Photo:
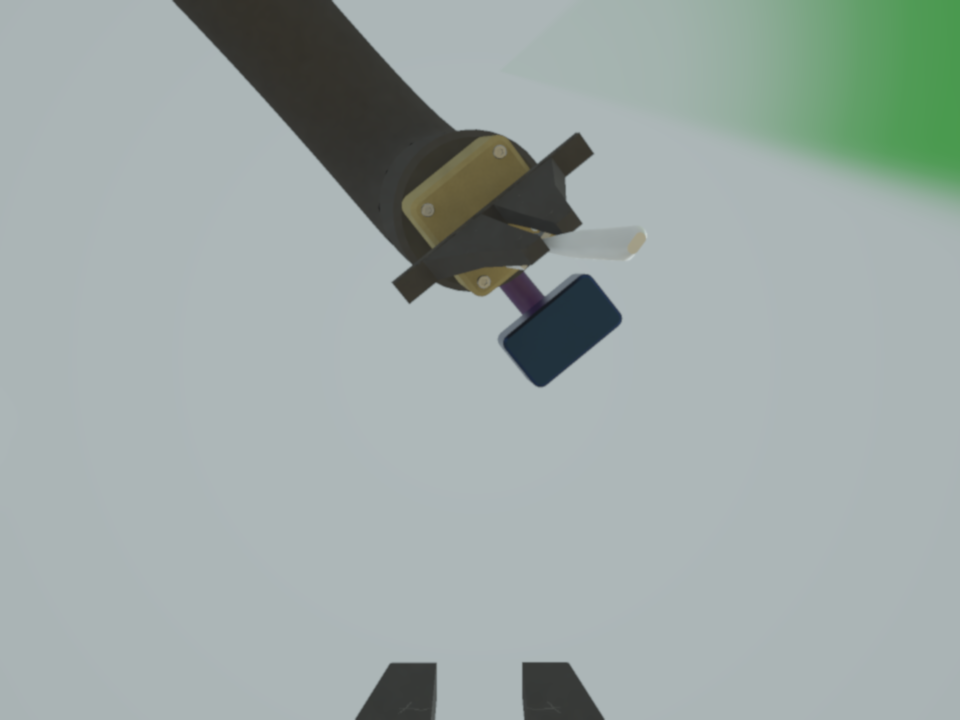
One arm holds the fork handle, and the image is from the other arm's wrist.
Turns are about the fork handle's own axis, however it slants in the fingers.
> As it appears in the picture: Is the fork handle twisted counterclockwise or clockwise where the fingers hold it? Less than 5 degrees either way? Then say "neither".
Counterclockwise
